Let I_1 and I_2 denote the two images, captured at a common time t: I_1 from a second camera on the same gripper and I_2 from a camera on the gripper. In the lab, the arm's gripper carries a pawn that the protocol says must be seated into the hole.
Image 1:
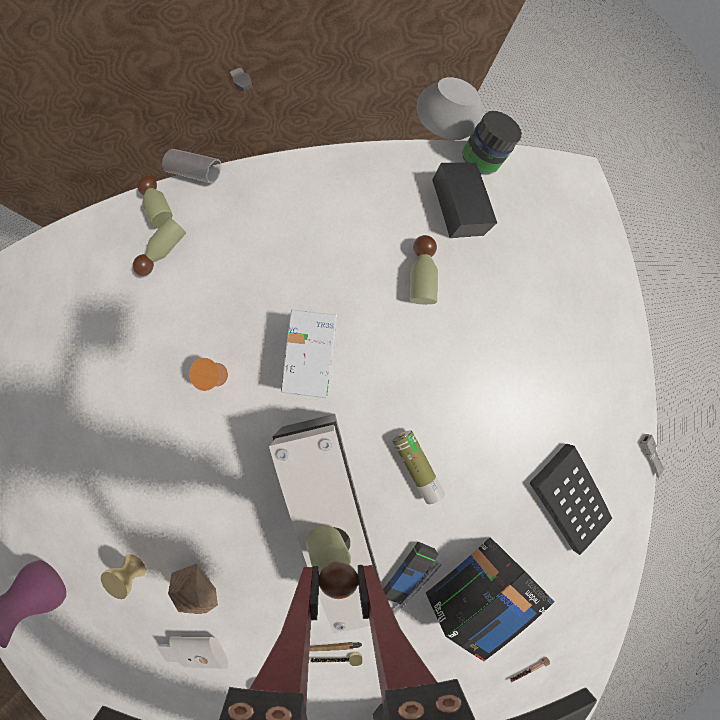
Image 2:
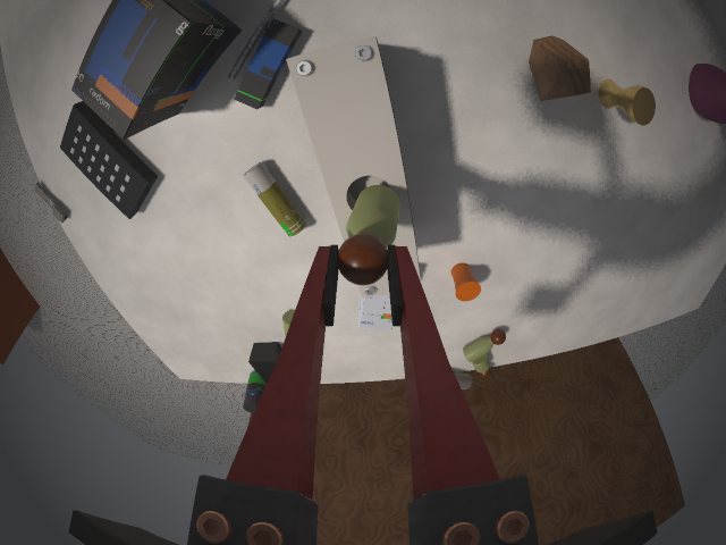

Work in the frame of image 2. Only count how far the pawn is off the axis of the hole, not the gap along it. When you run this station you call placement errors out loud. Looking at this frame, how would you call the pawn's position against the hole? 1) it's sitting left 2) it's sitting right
2
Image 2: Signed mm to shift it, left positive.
3.6 mm
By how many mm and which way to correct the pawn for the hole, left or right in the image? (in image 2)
3.6 mm left
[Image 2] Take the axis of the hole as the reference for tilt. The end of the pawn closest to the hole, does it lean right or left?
It leans right.
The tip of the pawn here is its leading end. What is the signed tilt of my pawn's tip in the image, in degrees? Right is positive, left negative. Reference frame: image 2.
10°
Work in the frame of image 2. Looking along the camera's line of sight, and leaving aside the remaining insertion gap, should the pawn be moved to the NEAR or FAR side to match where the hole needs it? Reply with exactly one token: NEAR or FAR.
NEAR
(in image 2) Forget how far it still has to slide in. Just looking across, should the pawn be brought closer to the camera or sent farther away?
closer
